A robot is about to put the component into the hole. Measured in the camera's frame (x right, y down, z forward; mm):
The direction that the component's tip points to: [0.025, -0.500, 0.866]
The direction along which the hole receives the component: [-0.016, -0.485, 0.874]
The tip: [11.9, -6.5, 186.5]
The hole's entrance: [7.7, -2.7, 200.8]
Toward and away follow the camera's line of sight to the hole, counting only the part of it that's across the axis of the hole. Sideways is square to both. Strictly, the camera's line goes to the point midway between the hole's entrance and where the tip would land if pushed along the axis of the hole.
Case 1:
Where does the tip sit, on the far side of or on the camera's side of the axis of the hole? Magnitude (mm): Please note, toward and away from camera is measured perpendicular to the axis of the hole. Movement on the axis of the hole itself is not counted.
9.6 mm to the camera's side

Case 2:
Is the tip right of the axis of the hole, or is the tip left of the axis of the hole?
right

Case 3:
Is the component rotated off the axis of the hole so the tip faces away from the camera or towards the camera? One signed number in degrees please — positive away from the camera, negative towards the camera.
-1

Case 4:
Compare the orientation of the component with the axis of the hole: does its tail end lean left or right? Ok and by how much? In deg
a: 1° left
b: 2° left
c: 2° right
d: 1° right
b
